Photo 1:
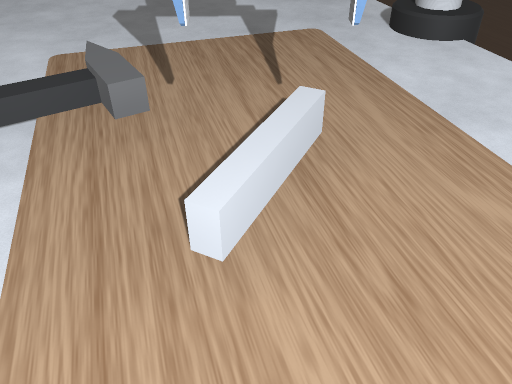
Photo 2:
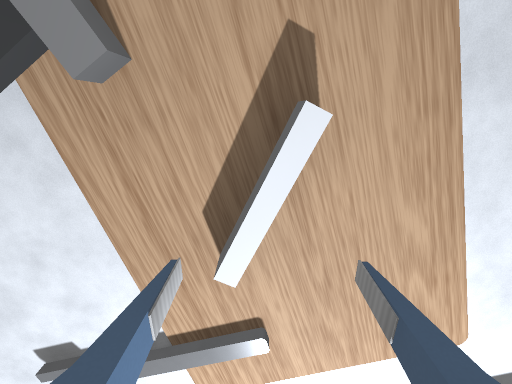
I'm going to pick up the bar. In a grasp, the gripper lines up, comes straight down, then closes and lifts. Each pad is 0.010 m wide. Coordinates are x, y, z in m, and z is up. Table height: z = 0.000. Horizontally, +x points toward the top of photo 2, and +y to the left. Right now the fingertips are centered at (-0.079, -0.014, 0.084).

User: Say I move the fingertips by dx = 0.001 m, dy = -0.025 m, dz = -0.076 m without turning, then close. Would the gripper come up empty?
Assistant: Yes.

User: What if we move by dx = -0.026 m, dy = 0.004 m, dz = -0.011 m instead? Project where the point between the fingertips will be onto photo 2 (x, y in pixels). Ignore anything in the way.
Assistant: (258, 298)

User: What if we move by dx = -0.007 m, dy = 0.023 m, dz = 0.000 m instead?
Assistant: (212, 282)
